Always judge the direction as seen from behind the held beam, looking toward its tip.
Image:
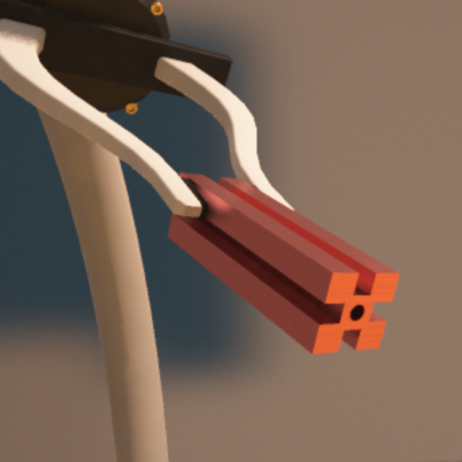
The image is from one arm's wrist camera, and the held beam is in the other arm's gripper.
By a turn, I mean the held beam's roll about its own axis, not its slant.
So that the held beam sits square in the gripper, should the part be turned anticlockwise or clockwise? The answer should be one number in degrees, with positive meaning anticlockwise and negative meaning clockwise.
0
